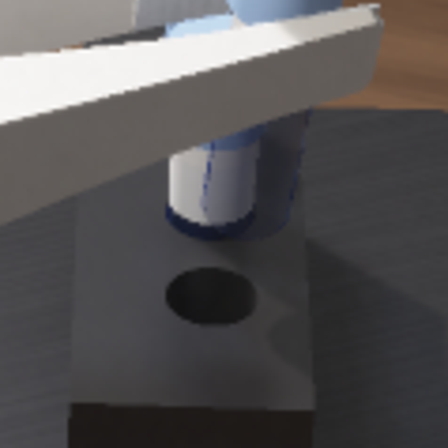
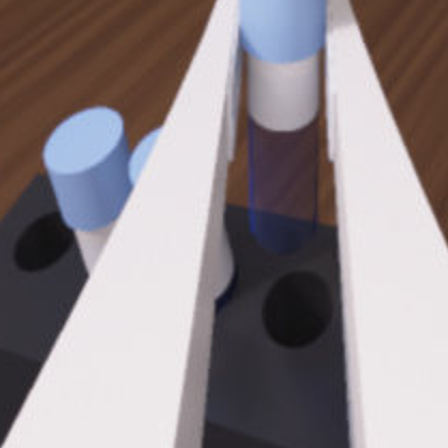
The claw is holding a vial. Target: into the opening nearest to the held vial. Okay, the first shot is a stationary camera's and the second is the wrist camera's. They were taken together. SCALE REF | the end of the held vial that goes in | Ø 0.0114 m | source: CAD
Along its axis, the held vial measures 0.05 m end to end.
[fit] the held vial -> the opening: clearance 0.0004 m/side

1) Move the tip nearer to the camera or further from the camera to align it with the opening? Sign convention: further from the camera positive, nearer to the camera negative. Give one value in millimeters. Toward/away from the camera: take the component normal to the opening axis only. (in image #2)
-4
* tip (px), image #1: [244, 211]
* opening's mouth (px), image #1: [211, 296]
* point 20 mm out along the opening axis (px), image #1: [219, 174]
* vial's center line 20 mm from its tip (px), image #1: [265, 101]
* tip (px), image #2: [284, 223]
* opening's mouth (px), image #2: [297, 307]
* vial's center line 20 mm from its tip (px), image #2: [283, 124]
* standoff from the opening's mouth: 13 mm
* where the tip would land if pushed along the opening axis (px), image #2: [298, 283]
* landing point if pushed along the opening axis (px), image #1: [239, 291]
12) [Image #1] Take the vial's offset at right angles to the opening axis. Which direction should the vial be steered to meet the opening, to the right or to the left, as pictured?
It should be steered to the left.
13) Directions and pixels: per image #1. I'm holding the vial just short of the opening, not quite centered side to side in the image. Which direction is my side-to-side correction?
Leftward.
